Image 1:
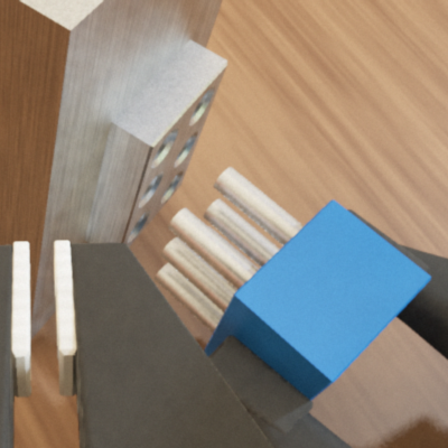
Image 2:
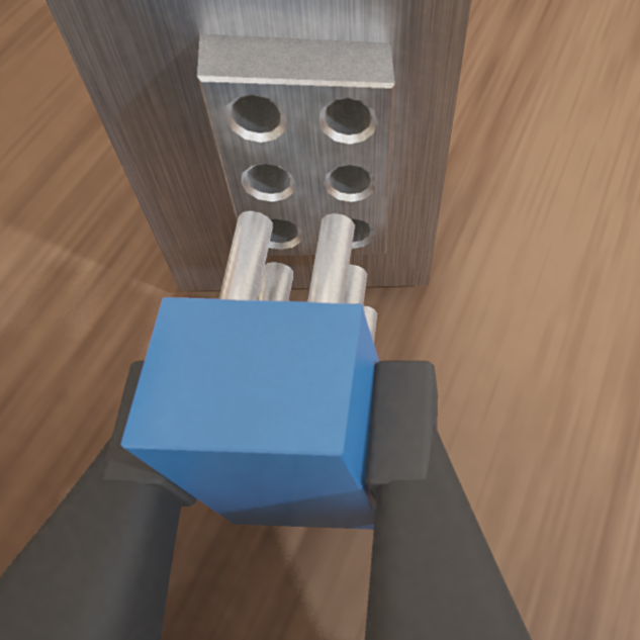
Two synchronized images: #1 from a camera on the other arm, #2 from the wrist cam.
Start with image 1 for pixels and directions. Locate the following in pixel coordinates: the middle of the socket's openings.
(169, 169)
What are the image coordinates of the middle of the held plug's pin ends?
(190, 227)
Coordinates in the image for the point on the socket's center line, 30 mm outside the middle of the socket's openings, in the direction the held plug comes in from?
(313, 259)
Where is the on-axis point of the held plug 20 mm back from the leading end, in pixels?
(270, 296)
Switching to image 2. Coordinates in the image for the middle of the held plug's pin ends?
(315, 272)
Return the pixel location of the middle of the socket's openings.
(310, 183)
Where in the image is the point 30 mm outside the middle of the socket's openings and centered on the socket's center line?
(316, 359)
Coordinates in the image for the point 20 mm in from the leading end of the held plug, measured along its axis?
(296, 383)
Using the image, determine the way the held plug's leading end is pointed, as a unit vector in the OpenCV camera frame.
[0.04, -0.91, 0.42]
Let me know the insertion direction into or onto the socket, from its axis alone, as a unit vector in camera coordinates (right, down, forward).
[-0.13, -0.91, 0.40]
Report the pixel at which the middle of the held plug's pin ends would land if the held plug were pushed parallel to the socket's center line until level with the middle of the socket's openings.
(314, 232)
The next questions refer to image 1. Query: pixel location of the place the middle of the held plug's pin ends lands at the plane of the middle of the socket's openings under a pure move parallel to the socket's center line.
(156, 205)
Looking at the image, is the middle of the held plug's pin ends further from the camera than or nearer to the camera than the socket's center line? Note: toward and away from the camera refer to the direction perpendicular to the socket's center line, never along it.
further
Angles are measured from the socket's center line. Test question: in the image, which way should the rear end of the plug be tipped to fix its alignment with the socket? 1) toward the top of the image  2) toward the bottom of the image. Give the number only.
1
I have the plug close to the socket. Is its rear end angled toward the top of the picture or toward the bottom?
Bottom
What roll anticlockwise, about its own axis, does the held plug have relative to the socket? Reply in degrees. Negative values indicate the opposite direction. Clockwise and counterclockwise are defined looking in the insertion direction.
9
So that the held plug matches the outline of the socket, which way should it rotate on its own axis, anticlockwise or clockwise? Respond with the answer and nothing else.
clockwise
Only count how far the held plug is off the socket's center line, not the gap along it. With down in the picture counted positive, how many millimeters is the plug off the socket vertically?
7.0 mm
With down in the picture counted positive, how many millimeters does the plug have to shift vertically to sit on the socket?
-7.0 mm
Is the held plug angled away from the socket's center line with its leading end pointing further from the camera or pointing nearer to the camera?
further
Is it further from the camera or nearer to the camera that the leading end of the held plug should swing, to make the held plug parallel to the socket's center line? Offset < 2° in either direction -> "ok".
nearer
